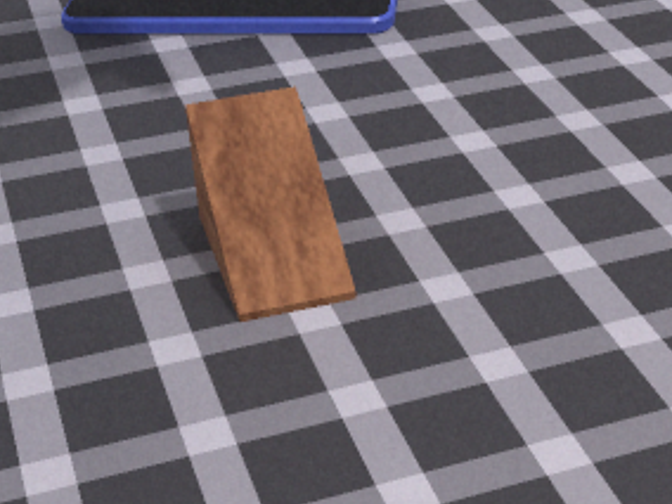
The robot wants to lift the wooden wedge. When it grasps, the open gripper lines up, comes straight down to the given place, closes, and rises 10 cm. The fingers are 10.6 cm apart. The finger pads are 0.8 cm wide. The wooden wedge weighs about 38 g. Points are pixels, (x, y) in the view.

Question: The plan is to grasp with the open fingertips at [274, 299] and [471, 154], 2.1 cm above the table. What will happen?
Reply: The fingers miss it, and close on air.
